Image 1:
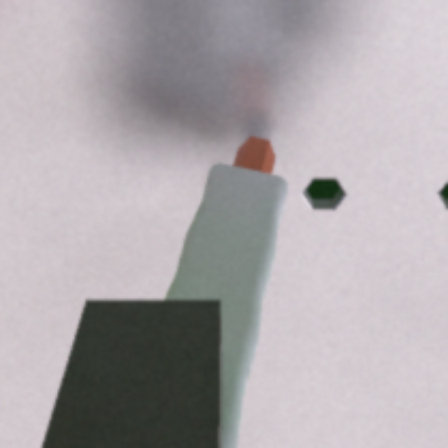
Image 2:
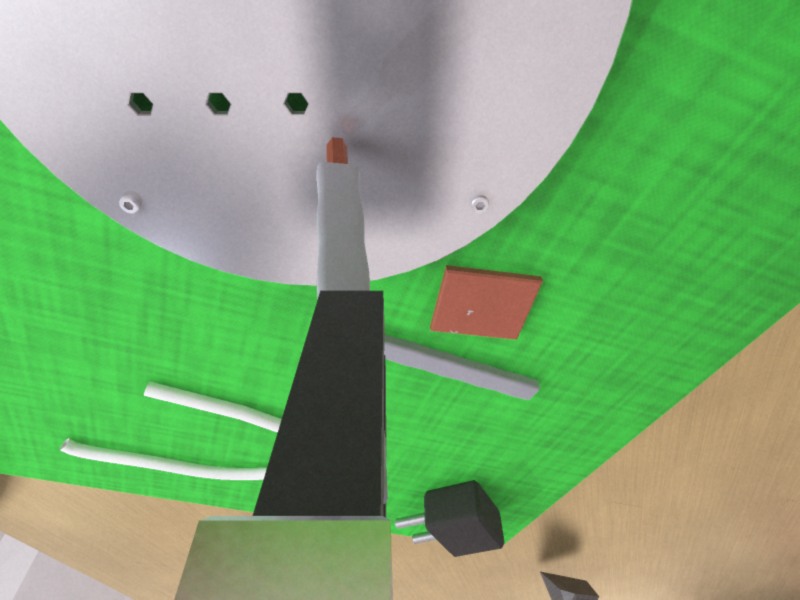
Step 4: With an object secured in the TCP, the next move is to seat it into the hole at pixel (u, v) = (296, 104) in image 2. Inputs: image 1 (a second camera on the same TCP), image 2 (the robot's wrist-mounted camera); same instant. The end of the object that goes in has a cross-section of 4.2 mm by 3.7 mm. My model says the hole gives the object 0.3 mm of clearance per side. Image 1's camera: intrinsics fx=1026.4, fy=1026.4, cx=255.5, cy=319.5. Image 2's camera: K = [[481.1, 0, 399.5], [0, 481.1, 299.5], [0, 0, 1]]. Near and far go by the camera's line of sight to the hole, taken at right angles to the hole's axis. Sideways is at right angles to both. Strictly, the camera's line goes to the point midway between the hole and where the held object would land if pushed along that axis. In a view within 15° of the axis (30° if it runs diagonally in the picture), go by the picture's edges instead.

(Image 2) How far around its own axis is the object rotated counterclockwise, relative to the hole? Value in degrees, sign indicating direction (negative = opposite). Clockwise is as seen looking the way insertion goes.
-10

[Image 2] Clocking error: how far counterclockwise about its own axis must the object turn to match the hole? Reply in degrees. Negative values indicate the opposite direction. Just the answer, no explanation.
10

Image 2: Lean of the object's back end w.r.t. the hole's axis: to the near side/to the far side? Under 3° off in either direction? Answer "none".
Far side

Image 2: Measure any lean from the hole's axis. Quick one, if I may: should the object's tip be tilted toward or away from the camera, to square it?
Away

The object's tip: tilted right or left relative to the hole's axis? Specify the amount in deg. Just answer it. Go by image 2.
Left, 10°

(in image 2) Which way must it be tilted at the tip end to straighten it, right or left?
right

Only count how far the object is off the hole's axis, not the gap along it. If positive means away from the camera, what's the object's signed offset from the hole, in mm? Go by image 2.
+3.6 mm
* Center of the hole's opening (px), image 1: (323, 194)
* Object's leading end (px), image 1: (257, 152)
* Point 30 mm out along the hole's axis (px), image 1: (339, 376)
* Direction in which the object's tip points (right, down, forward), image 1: [0.11, -0.53, 0.84]
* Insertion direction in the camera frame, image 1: [0.00, -0.66, 0.75]
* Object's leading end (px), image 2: (336, 145)
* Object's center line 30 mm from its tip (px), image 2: (341, 246)
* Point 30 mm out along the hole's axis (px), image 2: (265, 173)
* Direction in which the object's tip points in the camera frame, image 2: [-0.11, -0.77, 0.63]
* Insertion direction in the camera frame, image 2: [0.00, -0.66, 0.75]
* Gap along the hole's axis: 2.6 mm
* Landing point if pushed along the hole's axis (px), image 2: (337, 139)
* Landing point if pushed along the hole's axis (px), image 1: (257, 139)

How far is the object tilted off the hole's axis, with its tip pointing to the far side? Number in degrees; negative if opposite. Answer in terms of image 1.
10

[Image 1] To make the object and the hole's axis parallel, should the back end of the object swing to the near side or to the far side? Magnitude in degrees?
Far side, 10°
